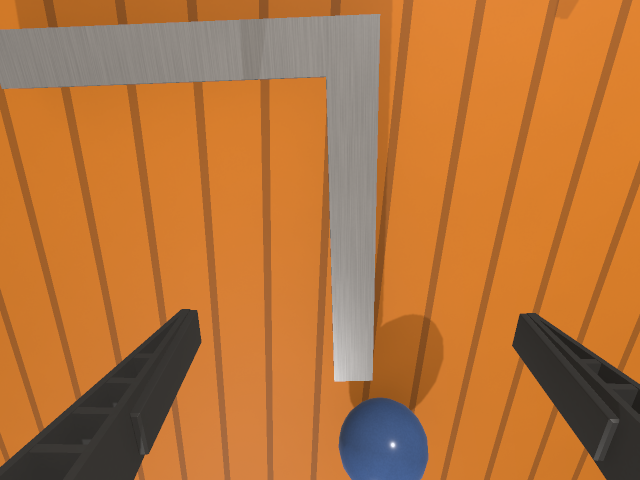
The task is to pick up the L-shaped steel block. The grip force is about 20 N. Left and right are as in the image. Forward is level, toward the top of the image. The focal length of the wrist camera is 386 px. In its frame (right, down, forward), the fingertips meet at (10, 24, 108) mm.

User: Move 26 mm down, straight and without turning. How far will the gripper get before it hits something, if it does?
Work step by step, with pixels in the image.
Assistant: Path of the gripper's tip: (357, 327) to (351, 283)
Height above the table: 63 mm to 37 mm
Nothing is in the way.
Answer: All the way
